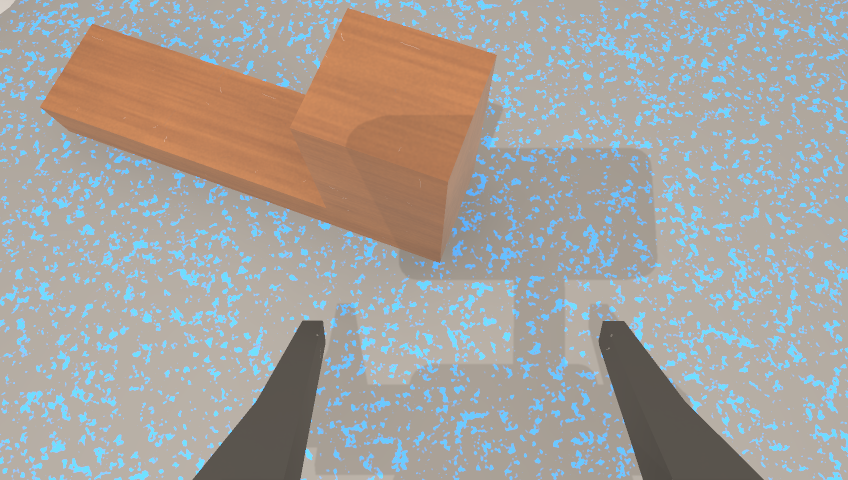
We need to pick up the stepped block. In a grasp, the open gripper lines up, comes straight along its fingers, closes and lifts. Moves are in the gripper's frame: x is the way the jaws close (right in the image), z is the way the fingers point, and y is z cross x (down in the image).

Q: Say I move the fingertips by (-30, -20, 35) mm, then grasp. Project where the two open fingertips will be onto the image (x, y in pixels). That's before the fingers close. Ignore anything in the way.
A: (232, 195) and (478, 195)

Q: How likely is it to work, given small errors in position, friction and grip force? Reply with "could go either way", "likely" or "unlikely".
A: likely

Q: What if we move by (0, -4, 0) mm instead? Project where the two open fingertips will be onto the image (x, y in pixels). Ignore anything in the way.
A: (322, 317) and (603, 317)

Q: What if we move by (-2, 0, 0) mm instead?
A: (317, 330) and (594, 330)

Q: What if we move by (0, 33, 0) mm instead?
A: (334, 417) and (581, 417)
